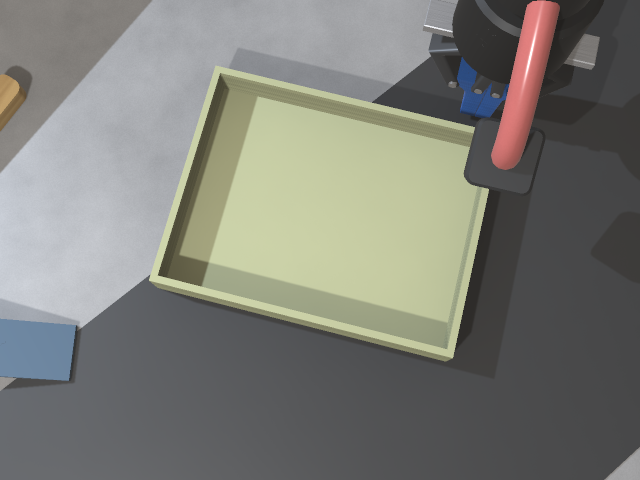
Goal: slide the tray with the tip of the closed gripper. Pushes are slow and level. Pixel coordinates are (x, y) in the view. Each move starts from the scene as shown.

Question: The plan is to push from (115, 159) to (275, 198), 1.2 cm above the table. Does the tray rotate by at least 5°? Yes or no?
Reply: No

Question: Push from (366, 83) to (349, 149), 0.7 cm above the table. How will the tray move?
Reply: It slides along with almost no turn.

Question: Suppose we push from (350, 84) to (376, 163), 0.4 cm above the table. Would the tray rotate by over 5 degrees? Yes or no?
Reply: Yes

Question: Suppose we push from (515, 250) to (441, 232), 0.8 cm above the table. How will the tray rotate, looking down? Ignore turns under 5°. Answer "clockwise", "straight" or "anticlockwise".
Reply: straight

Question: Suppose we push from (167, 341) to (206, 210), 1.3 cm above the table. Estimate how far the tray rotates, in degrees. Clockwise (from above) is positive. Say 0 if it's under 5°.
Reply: 23

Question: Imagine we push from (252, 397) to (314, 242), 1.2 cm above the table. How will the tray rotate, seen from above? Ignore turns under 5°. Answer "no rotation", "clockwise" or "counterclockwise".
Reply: no rotation

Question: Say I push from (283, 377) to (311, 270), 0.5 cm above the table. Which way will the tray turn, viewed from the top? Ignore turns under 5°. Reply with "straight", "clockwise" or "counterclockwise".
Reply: straight

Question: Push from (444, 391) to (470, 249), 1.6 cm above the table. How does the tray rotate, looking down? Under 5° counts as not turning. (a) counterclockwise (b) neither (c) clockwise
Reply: a

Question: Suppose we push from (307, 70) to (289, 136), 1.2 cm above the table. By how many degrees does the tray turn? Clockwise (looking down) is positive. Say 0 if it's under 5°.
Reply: -10

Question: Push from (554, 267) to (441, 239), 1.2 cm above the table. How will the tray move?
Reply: It slides along with almost no turn.

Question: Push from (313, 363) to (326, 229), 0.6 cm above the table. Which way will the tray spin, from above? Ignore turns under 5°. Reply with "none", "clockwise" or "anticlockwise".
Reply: none
